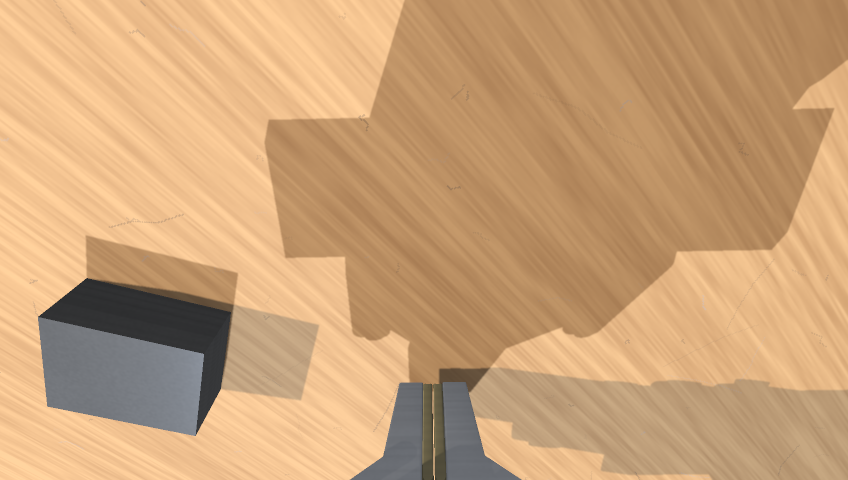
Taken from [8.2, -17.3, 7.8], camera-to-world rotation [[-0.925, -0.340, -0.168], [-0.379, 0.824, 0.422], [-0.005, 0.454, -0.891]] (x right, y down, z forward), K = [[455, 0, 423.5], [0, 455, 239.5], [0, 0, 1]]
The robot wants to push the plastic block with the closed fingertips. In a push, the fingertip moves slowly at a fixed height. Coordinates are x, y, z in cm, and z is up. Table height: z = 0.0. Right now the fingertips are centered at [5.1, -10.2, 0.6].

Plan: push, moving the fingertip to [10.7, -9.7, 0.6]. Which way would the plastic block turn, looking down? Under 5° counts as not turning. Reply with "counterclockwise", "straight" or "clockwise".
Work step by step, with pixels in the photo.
The push goes from [433, 405] to [170, 345].
In the photo, it goes mostly left.
The center of mass is at [141, 357].
The push's line passes above the center of mass.
Pushing left, above the center of mass, turns it counterclockwise.
Answer: counterclockwise

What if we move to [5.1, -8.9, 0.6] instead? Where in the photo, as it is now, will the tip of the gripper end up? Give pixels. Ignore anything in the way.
[411, 443]

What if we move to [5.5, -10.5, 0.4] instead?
[422, 383]
